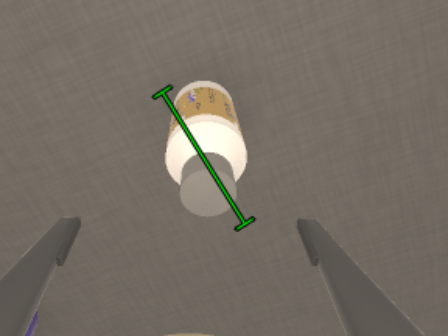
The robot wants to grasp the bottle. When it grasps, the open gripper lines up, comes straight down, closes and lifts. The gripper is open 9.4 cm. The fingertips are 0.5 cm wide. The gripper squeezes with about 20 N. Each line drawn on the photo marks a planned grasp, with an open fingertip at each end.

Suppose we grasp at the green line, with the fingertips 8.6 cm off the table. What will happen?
It's held firmly, and lifts cleanly.
